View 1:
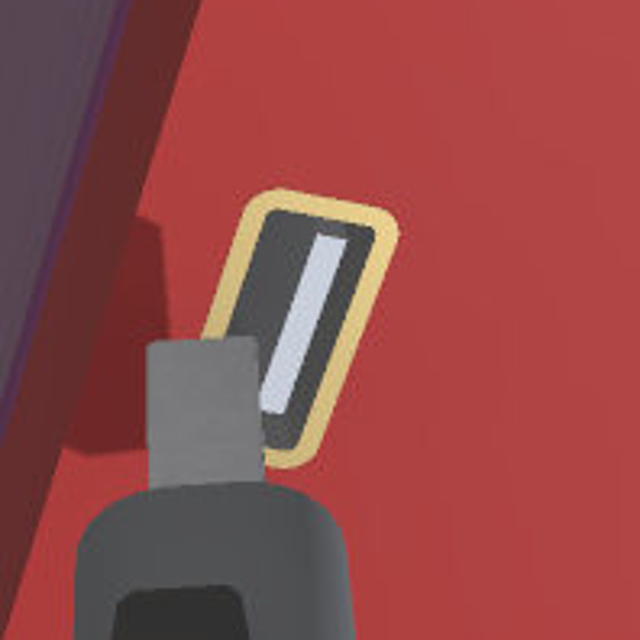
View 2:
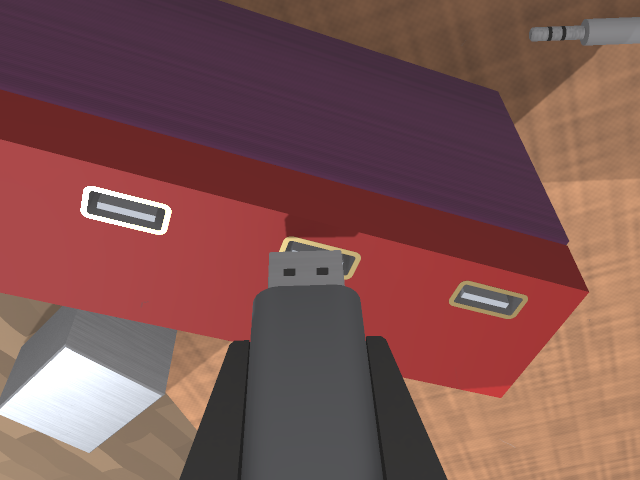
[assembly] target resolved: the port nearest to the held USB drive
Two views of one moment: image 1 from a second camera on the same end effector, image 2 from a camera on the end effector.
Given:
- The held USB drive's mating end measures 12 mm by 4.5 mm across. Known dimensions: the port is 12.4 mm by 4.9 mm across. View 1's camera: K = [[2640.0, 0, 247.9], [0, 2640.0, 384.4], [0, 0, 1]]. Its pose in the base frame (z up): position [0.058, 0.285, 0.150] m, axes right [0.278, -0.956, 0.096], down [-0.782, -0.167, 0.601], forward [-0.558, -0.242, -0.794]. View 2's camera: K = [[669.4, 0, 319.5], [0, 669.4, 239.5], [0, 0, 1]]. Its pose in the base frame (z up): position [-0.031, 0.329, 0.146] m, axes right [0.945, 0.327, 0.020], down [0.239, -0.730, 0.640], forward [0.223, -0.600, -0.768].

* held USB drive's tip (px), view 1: (210, 450)
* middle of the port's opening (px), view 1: (282, 333)
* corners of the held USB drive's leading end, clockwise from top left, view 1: (146, 338), (255, 331), (271, 554), (168, 561)
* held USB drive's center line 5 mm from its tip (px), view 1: (213, 524)
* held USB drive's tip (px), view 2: (305, 260)
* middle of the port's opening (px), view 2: (318, 258)
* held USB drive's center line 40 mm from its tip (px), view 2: (311, 466)
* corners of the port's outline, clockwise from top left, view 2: (289, 239), (356, 256), (346, 276), (281, 260)
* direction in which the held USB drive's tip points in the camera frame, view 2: [-0.04, -0.59, 0.80]
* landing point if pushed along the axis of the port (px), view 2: (305, 242)
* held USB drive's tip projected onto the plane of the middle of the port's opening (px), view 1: (201, 383)
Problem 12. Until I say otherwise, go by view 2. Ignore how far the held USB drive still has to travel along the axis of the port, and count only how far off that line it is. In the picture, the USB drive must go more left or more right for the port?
More right
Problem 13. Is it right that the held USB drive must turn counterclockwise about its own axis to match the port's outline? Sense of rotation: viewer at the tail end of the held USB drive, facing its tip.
no
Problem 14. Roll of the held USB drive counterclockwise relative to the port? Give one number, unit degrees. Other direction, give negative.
20
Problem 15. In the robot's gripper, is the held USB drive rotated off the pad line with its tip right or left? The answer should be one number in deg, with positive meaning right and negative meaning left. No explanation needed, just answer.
0
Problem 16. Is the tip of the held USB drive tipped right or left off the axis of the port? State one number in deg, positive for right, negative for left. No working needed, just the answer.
-1
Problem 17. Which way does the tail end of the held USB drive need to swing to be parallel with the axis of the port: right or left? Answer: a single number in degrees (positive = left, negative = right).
1
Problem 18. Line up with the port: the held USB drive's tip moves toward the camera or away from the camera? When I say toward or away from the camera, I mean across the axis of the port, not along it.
away
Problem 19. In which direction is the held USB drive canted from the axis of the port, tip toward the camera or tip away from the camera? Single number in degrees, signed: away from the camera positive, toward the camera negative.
3
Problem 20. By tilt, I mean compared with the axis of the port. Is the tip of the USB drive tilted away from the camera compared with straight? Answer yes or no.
yes
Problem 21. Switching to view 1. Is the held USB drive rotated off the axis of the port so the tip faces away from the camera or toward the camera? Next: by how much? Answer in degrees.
away, 1°
